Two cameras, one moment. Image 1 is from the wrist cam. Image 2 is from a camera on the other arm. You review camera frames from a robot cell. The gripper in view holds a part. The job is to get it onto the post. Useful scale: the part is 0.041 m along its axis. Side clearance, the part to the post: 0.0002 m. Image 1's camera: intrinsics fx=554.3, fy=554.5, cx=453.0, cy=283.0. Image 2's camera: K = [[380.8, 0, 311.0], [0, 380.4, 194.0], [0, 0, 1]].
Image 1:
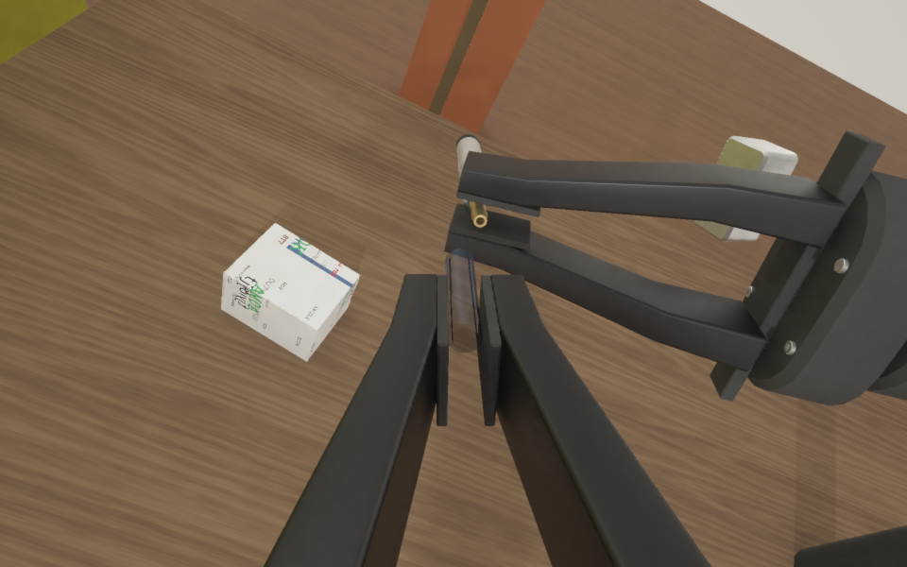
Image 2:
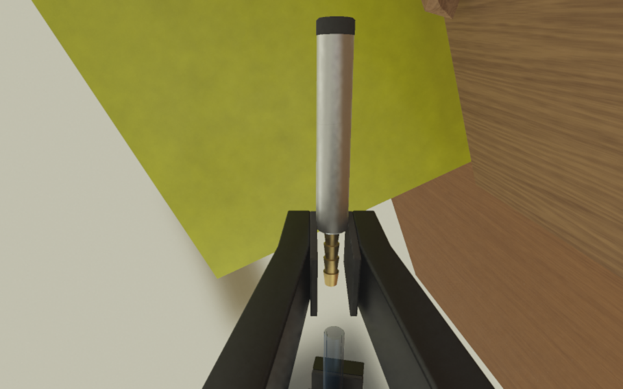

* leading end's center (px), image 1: (459, 260)
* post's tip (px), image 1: (480, 221)
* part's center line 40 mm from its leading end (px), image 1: (464, 336)
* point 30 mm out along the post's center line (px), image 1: (486, 260)
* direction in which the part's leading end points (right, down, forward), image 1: [-0.02, -0.50, 0.86]
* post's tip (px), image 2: (330, 283)
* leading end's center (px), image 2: (334, 332)
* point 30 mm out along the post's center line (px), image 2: (329, 347)
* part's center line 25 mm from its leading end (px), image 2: (333, 378)
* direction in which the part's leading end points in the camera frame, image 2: [0.00, -0.95, -0.32]
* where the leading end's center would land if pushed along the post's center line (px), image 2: (335, 272)
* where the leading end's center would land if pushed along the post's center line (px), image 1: (456, 222)
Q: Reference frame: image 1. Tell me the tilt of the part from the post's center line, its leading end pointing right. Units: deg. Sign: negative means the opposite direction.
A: 0
